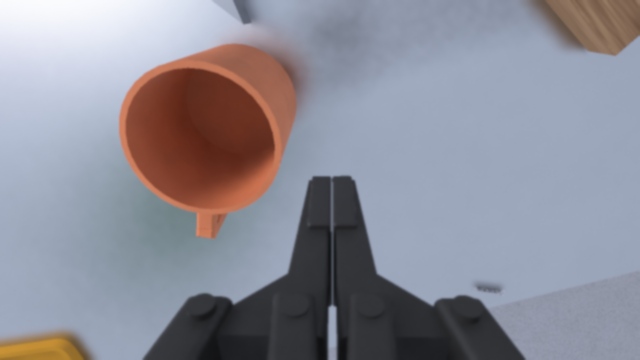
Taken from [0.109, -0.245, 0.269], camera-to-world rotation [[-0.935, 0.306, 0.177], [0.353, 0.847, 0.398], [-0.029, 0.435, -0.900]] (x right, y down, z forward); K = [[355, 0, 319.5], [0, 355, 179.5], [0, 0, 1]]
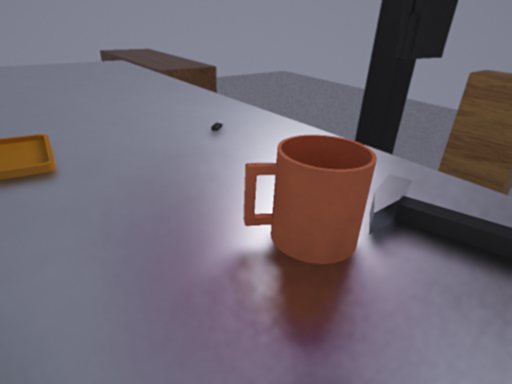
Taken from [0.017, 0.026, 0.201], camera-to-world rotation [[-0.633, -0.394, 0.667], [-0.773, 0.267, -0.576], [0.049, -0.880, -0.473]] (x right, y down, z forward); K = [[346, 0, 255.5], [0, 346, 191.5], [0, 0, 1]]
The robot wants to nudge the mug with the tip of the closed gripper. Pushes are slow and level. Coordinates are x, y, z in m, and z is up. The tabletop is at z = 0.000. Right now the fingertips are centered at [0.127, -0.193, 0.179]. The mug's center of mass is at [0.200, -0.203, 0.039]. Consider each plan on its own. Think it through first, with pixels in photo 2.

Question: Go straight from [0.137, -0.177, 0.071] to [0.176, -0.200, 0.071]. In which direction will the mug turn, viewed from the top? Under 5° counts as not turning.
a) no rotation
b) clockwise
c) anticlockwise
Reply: Center of mass: [312, 202]
Path: [356, 210] to [334, 182]
Looking along the push, its line passes 0.009 m right of the center of mass.
Pushing on the right turns it counterclockwise.
Answer: c

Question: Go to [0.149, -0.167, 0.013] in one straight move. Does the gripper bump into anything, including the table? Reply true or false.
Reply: Path of the gripper's tip: [418, 56] to [324, 267]
Height above the table: 0.179 m to 0.013 m
After 0.128 m, a finger hits the mug at [348, 170].
Answer: true
